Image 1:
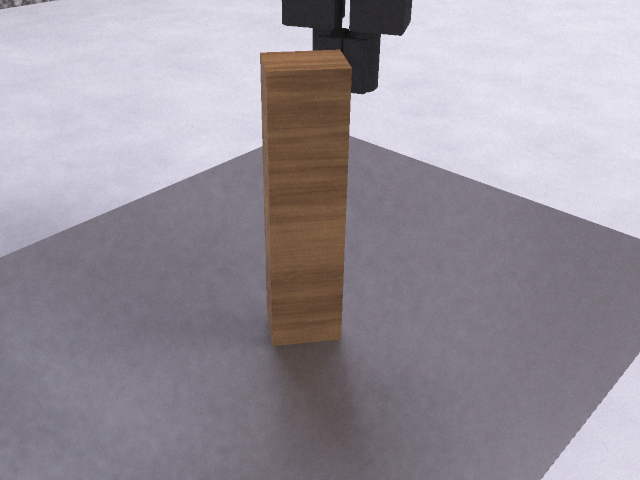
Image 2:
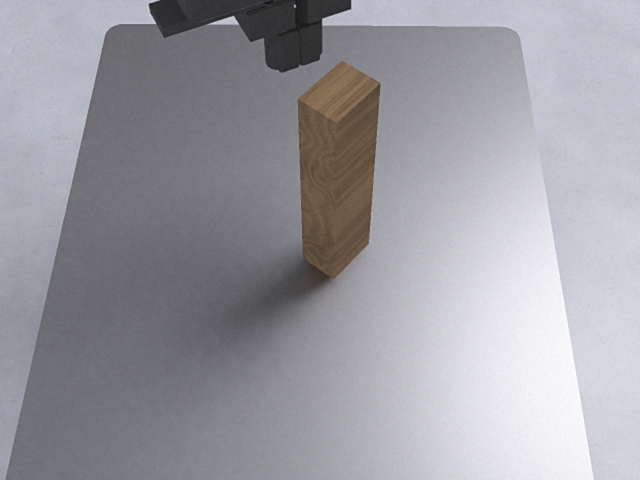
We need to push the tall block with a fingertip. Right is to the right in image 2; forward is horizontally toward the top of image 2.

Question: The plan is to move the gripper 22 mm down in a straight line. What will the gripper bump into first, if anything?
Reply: Nothing
